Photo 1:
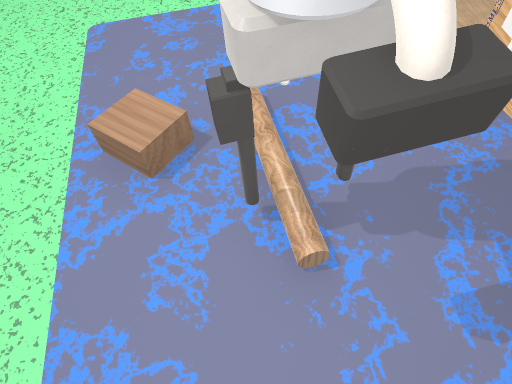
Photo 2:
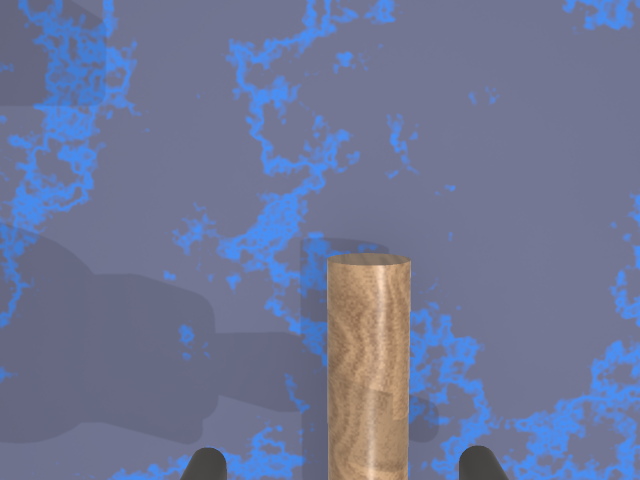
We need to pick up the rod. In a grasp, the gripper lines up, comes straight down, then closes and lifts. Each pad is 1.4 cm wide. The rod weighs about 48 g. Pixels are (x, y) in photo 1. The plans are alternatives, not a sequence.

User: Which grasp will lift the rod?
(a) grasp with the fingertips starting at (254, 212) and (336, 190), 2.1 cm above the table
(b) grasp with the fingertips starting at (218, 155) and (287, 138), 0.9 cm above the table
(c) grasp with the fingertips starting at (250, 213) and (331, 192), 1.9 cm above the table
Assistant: (b)

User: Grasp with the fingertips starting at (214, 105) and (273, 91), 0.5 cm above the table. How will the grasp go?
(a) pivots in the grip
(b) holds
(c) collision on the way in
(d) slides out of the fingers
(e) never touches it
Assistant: b

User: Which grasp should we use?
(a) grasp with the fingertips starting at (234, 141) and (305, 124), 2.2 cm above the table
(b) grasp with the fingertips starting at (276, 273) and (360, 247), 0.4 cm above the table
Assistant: (b)

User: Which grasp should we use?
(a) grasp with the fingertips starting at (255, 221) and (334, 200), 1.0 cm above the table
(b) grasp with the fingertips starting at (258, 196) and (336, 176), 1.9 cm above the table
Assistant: (a)

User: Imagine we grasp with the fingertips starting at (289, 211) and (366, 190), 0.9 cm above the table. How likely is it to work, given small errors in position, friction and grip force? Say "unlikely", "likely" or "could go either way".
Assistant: unlikely

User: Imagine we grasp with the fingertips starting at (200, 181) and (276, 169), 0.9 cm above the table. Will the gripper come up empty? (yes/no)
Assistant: yes
